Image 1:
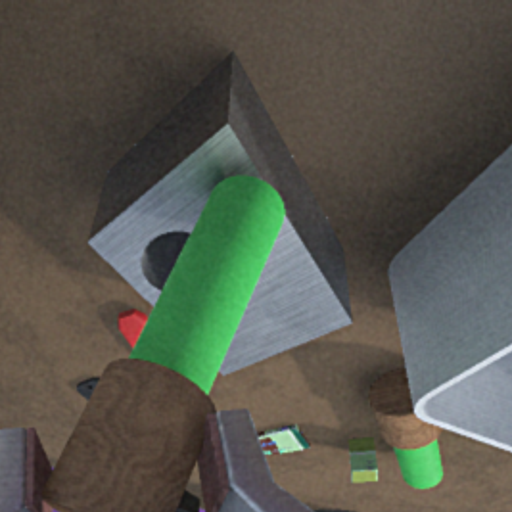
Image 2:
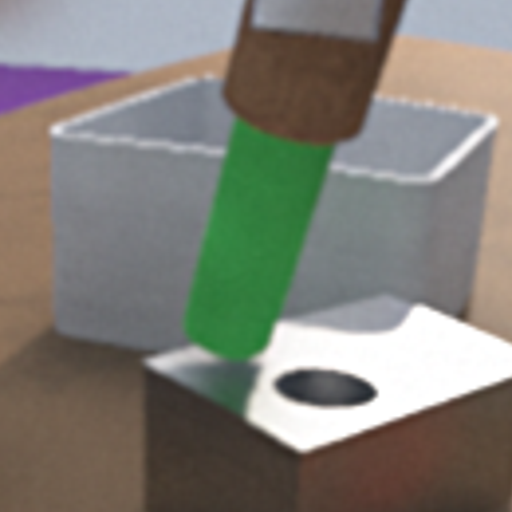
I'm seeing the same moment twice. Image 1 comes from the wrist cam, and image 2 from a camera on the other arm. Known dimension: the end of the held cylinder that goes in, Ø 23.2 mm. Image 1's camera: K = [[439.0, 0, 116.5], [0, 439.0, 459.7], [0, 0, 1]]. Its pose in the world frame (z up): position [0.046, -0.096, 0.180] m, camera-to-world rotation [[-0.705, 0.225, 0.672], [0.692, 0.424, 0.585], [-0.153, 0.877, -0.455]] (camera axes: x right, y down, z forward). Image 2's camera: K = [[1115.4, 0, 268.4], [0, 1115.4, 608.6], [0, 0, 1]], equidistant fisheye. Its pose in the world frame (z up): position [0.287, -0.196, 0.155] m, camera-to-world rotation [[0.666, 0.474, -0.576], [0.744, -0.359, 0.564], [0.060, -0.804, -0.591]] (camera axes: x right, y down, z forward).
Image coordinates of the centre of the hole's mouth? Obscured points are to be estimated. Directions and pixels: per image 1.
(177, 265)

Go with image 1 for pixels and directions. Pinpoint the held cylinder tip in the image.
(245, 212)

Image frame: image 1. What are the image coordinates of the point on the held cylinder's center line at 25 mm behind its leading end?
(214, 277)

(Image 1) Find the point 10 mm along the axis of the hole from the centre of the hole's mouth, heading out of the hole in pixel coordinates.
(174, 284)

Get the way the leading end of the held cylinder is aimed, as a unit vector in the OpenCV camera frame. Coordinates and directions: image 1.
[0.42, -0.88, 0.24]

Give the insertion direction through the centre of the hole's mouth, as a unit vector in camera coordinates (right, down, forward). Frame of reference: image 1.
[0.15, -0.88, 0.45]

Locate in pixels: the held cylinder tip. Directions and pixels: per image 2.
(228, 329)

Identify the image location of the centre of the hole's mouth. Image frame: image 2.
(327, 387)

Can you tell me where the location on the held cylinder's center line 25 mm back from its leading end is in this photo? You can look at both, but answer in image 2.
(250, 250)

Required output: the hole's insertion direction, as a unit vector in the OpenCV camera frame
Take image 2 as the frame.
[-0.06, 0.80, 0.59]

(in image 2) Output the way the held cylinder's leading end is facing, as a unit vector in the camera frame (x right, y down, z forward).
[-0.24, 0.58, 0.78]

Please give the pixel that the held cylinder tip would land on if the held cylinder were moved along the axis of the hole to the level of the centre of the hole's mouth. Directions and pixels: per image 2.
(226, 350)

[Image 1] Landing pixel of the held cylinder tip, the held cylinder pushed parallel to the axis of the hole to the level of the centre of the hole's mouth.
(245, 200)

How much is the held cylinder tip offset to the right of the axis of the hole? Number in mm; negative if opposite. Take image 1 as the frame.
20.2

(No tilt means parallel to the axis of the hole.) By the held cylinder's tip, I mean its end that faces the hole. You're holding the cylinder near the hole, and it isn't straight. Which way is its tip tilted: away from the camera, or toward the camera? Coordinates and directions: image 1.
toward

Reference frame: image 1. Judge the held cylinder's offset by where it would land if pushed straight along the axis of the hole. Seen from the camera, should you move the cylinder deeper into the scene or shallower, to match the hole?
Deeper

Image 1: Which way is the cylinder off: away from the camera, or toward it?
toward

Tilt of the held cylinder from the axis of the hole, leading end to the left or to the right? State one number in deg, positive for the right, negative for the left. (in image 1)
17

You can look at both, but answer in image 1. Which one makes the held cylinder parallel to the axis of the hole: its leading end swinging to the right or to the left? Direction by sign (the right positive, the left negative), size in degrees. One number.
-17

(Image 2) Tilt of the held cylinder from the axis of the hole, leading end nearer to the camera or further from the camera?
Further

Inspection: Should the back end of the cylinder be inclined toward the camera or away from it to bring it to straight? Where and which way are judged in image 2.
The back end should be inclined 17° away from the camera.

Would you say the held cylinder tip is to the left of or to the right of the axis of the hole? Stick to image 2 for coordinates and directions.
Left

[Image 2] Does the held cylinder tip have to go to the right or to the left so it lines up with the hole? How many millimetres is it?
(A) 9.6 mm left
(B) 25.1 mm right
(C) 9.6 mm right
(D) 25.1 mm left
B
